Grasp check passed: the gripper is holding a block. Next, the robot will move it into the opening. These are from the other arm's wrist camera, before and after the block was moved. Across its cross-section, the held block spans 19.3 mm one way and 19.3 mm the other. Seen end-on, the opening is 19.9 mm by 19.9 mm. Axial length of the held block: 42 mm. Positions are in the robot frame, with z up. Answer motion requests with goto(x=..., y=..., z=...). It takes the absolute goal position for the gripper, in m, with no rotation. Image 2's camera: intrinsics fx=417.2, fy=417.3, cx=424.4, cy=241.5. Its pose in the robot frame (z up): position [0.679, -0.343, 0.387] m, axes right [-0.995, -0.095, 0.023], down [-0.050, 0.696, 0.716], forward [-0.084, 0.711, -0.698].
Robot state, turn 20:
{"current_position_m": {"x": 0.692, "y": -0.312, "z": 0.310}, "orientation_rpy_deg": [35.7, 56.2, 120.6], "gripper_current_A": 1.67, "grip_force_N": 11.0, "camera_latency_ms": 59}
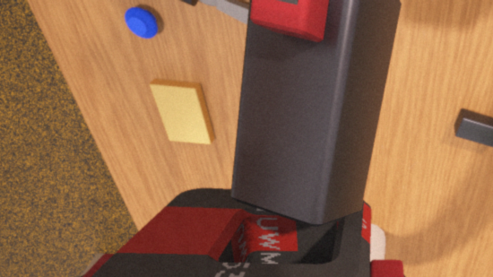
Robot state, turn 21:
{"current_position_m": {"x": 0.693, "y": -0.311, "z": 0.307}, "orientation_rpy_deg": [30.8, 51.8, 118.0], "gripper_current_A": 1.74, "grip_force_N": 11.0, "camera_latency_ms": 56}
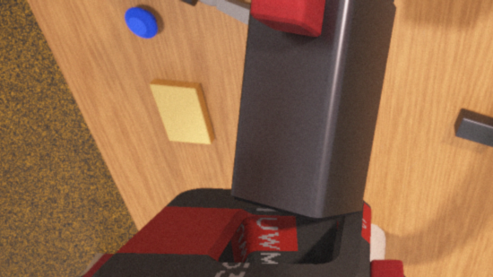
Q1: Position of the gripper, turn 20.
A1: {"x": 0.692, "y": -0.312, "z": 0.310}
